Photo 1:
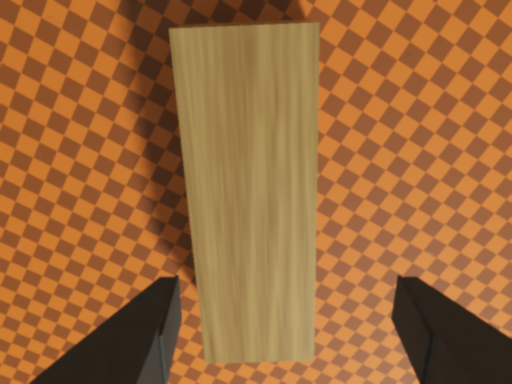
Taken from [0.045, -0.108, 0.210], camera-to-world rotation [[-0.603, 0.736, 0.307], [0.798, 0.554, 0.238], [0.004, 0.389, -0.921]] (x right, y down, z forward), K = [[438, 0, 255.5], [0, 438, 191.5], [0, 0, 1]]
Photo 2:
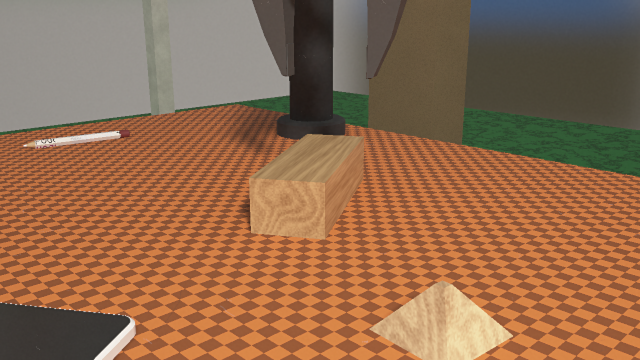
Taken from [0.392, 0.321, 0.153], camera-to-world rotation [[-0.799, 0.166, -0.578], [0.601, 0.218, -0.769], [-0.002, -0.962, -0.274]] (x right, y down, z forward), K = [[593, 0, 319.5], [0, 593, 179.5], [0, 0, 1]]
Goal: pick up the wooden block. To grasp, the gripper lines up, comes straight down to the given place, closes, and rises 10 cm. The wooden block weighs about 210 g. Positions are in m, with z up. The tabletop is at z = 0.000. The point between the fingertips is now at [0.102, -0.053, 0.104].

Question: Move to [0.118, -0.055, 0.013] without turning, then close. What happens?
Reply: It's held firmly, and lifts cleanly.
